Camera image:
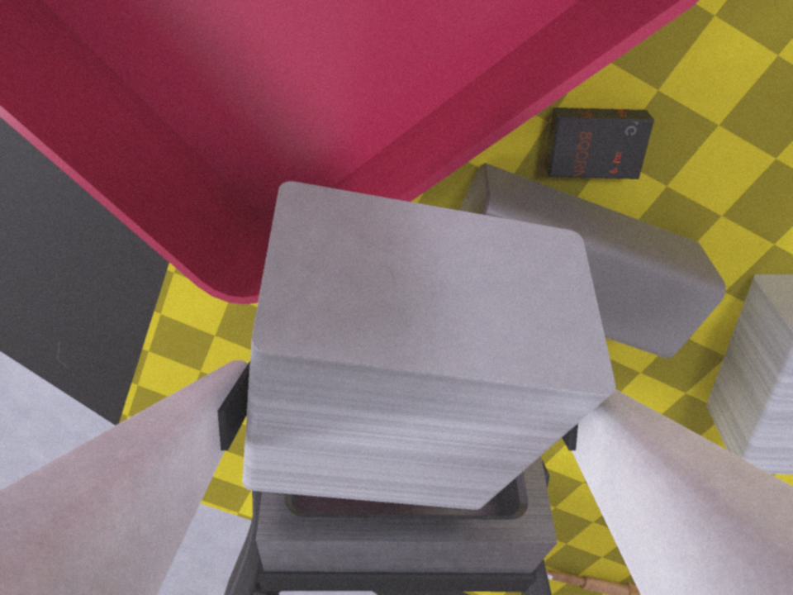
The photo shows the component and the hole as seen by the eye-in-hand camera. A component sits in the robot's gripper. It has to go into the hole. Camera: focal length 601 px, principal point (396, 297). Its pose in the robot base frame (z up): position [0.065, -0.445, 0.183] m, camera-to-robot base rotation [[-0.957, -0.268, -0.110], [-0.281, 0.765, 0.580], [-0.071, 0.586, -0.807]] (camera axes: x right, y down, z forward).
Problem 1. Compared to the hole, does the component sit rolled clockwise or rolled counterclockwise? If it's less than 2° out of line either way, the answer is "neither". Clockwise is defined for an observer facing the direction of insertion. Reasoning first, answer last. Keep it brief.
Across its leading end, its midline runs from (252, 417) to (479, 441)
Matched to the hole, that would run from (252, 419) to (479, 439)
So it's rolled about 1° clockwise
Final answer: neither
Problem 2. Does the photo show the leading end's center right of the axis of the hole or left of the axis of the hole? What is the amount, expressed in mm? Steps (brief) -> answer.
Leading end at (370, 429), hole at (406, 443)
Gap along the axis ≈ 16.9 mm
Pushed straight in, it lands at (366, 459)
Its miss has a component of 36.6 px left
Scale that way ≈ 3.61 px/mm
Offset = 36.6 / 3.61 = 10.1 mm
Final answer: 10.1 mm left
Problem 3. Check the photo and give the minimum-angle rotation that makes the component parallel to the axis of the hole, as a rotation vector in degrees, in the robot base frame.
[3, 3, 8]
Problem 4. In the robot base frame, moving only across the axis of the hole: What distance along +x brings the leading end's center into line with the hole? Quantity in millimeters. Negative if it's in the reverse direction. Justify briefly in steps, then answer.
Move right ≈ 10.1 mm, along [-0.98, -0.17, 0.05]
Move farther from the camera ≈ 6.6 mm, along [-0.01, -0.23, -0.97]
x: 10.1 × -0.98 + 6.6 × -0.01 = -10.0 mm
Final answer: -10.0
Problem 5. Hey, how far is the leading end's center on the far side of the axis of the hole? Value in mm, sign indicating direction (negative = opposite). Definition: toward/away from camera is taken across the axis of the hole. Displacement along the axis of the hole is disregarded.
-6.6
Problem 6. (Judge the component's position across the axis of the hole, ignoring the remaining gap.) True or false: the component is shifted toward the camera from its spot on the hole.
True
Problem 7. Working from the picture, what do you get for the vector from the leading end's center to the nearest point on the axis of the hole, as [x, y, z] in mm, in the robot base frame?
[-10.0, -3.2, -5.9]
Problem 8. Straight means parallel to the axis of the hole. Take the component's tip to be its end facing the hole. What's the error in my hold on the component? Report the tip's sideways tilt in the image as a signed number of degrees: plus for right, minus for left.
-8°
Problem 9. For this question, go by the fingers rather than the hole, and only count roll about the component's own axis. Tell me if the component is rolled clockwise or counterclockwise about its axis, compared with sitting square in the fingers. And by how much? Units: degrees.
1° clockwise
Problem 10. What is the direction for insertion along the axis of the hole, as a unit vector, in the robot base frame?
[-0.17, 0.96, -0.23]
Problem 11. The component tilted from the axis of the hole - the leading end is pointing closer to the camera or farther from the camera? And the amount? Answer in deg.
3° farther
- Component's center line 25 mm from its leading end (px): (391, 384)
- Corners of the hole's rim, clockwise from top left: (302, 382), (504, 388), (523, 513), (289, 510)
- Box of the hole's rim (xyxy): [289, 382, 523, 513]
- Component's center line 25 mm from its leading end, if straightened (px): (376, 375)
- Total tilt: 9°
